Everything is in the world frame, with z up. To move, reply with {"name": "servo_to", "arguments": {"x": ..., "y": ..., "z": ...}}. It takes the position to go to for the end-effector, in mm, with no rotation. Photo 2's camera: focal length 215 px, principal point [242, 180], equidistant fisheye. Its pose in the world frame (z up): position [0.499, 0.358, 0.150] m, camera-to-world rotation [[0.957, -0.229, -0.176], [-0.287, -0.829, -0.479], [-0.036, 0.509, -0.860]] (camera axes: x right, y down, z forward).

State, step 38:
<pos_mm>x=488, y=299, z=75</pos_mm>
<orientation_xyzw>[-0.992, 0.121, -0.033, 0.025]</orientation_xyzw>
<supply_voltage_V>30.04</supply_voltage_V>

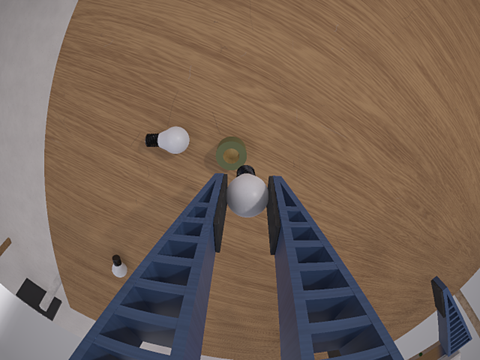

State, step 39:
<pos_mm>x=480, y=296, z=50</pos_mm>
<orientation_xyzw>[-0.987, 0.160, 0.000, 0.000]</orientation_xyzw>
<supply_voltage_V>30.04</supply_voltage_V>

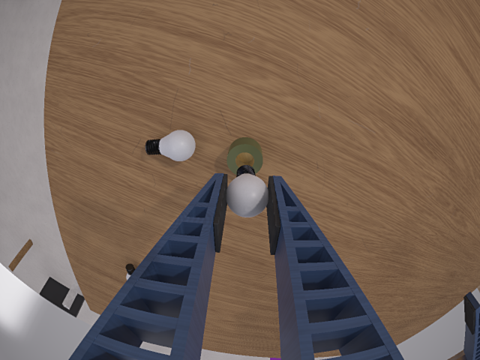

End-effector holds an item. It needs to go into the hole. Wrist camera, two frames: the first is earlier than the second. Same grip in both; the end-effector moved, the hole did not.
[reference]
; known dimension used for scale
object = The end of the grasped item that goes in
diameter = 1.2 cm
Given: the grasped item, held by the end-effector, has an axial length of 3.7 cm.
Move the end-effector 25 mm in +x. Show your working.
Now at x=480, y=296, z=50
Move by x=25, y=0, z=0
x: 480 + 25 = 505
y: 296 + 0 = 296
z: 50 + 0 = 50
Answer: {"name": "servo_to", "arguments": {"x": 505, "y": 296, "z": 50}}
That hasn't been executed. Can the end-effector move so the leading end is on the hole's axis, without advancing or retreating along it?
{"name": "servo_to", "arguments": {"x": 479, "y": 296, "z": 50}}
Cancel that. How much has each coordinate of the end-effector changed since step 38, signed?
x=-8, y=-3, z=-25
